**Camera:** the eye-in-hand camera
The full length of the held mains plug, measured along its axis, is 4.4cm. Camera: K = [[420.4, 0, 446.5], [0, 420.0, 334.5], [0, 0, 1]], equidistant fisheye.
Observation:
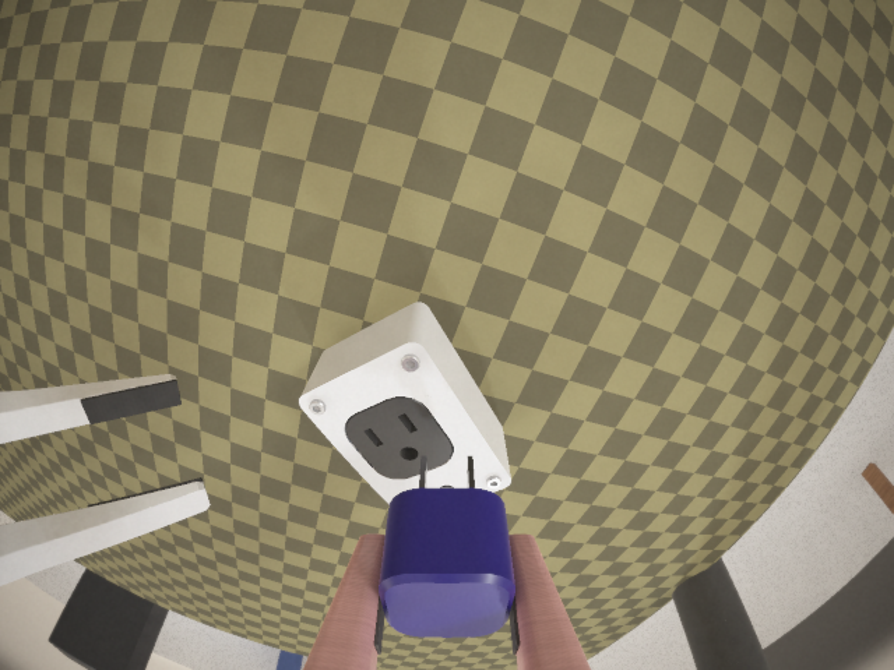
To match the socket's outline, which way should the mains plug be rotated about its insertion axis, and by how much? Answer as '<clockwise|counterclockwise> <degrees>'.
counterclockwise 29
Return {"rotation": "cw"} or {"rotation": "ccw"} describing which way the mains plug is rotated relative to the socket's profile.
{"rotation": "cw"}
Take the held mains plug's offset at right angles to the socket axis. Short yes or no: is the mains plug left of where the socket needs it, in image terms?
No
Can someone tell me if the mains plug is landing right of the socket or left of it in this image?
It's landing right of it.
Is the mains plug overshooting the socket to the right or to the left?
right
